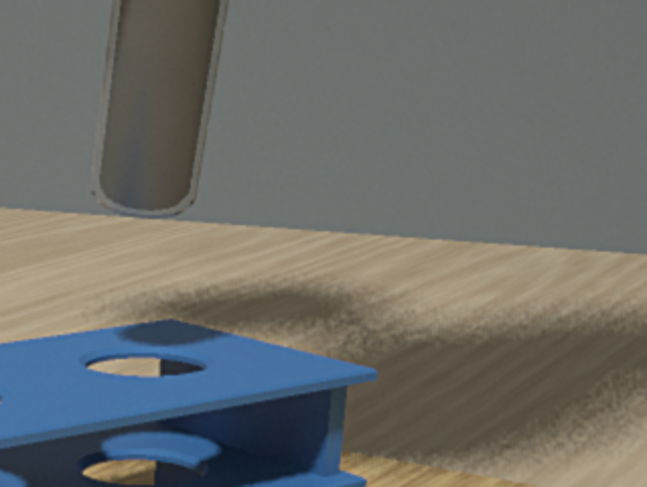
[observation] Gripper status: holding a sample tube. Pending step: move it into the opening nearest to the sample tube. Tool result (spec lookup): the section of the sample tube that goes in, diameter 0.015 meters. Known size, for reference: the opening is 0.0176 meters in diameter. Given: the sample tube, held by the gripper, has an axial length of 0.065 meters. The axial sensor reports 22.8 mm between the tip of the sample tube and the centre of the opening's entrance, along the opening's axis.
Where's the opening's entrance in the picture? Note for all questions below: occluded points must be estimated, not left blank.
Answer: (146, 360)
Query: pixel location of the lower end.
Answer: (142, 197)
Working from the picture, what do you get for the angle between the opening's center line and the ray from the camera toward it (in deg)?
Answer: 77
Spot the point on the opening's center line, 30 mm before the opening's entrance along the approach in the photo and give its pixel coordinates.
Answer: (155, 146)
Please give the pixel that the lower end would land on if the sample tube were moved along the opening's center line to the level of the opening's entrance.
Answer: (136, 356)
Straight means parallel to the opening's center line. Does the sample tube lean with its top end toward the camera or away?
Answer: toward
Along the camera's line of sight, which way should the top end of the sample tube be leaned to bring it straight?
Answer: Away from the camera
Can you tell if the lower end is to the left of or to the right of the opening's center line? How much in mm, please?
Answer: 1.5 mm left
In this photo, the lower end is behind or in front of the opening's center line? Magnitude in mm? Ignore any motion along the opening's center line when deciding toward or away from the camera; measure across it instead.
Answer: 2.6 mm behind
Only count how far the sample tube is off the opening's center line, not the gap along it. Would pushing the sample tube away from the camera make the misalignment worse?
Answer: Yes
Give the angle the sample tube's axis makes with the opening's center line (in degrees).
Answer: 19
